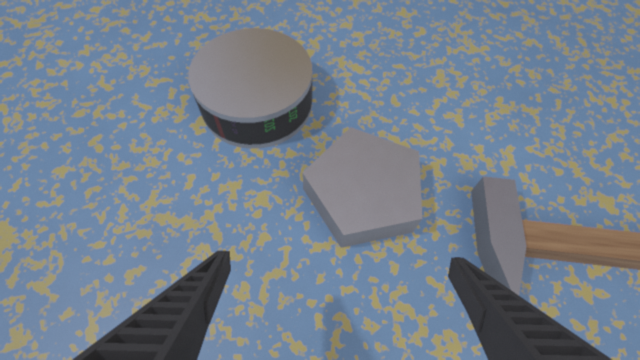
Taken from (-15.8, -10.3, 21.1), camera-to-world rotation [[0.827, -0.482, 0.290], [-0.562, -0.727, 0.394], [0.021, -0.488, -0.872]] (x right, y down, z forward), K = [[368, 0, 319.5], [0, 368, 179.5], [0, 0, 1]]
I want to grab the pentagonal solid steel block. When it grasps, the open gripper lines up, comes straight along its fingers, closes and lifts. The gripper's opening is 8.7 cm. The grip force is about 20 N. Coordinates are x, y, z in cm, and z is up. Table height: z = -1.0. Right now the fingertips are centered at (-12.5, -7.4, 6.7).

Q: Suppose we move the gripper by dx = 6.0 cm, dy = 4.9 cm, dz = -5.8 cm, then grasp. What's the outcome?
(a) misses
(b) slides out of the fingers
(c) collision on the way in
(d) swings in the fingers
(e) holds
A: e

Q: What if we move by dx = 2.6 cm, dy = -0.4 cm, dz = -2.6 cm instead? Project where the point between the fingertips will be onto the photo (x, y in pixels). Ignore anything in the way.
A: (385, 255)

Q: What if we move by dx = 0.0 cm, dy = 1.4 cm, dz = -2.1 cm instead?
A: (319, 251)
